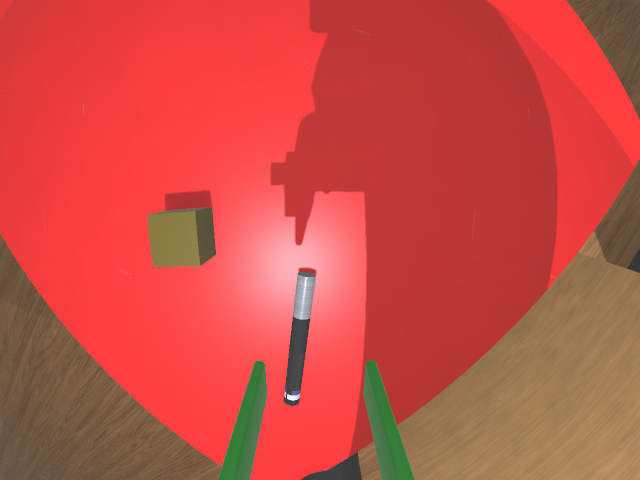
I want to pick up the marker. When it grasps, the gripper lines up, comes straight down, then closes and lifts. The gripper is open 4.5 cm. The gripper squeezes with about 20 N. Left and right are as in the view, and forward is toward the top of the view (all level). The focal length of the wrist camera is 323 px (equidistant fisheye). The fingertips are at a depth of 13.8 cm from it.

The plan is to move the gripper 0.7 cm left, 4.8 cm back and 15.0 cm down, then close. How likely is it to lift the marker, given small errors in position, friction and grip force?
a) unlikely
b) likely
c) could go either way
b

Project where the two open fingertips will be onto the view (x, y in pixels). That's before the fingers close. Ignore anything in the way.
[283, 330] and [331, 330]

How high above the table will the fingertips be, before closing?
0.5 cm

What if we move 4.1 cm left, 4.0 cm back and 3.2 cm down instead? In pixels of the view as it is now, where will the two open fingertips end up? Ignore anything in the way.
[212, 398] and [284, 402]

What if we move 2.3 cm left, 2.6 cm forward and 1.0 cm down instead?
[217, 318] and [313, 320]

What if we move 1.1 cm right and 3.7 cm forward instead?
[286, 307] and [393, 305]

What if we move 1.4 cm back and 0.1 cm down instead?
[268, 401] and [362, 401]

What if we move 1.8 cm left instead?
[229, 377] and [325, 380]

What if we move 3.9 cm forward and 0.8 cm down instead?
[263, 295] and [365, 295]

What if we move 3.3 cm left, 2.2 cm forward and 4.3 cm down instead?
[217, 301] and [295, 302]

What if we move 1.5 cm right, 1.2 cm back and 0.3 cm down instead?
[299, 396] and [390, 393]
